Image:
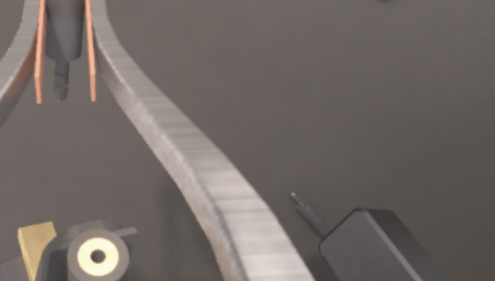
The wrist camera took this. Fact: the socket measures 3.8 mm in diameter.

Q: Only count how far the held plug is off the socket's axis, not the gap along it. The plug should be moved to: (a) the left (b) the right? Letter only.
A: b

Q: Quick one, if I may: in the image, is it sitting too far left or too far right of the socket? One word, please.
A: left

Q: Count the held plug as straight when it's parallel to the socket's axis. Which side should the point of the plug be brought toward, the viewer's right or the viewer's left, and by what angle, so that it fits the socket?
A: The viewer's right, 4°

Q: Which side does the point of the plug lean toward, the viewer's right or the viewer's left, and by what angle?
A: The viewer's left, 4°

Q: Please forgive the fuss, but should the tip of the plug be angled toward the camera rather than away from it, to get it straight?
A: No

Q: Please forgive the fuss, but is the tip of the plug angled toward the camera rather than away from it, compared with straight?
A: Yes

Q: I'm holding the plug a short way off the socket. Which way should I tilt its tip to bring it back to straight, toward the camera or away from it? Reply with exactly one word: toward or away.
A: away

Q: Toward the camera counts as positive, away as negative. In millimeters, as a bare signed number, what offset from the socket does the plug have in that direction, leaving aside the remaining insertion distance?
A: -31.3

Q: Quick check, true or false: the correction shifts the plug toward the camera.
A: True
